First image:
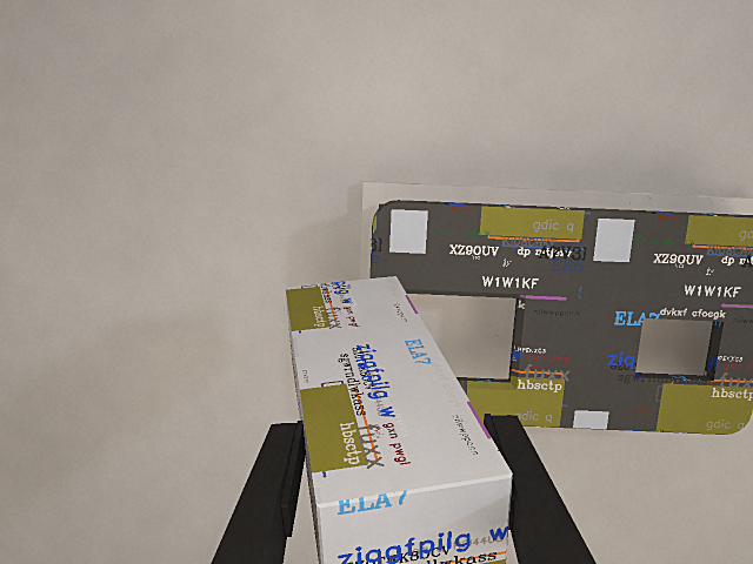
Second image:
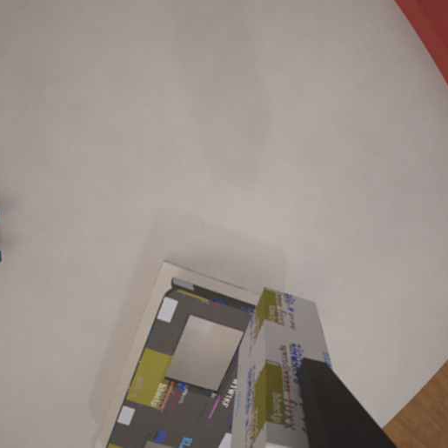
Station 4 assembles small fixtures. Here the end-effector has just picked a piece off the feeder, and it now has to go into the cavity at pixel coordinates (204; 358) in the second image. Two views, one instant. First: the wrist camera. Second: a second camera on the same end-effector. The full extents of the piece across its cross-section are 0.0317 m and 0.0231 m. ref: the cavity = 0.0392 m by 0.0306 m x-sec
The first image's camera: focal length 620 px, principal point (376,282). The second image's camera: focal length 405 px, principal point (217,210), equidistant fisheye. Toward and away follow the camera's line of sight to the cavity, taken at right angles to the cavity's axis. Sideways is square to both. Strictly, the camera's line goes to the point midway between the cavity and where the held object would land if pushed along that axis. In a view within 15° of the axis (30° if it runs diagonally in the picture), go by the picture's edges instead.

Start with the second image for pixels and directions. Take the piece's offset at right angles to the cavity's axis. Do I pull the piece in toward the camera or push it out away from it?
Push it out away from the camera, 17.5 mm.
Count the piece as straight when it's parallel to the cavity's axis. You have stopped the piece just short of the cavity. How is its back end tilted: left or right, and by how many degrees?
Left, 15°
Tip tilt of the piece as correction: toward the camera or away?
As correction, the tip should be tilted 2° away from the camera.
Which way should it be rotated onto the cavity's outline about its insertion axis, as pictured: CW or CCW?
CW
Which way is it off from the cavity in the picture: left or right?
Right
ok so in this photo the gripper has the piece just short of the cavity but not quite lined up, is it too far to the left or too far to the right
too far to the right
